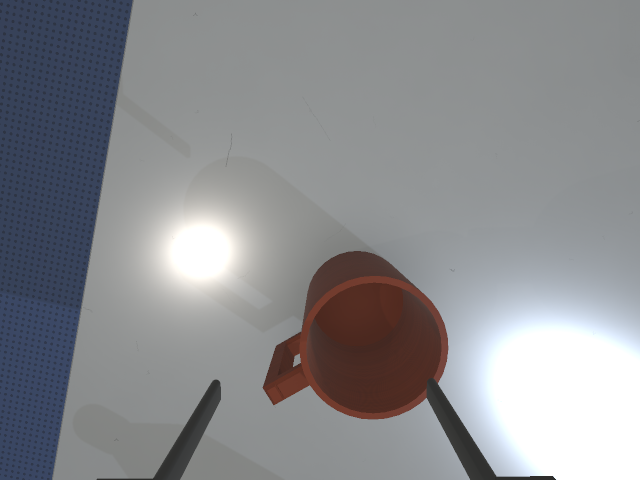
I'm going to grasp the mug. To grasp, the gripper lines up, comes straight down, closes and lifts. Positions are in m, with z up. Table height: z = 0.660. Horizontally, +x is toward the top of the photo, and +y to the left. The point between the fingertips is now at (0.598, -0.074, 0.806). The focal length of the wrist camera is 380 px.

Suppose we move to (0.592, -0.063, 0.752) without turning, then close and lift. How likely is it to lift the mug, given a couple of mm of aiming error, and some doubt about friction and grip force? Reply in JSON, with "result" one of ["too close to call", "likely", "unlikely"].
{"result": "too close to call"}

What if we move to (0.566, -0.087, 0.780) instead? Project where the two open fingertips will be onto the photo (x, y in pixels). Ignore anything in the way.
(266, 428) and (436, 427)

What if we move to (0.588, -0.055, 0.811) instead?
(168, 422) and (377, 421)

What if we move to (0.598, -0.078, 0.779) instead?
(246, 360) and (418, 359)

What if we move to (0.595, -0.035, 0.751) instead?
(175, 344) and (323, 343)

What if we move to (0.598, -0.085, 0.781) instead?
(259, 362) and (434, 361)

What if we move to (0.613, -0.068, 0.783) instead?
(220, 331) and (398, 329)

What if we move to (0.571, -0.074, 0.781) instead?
(237, 420) and (409, 419)
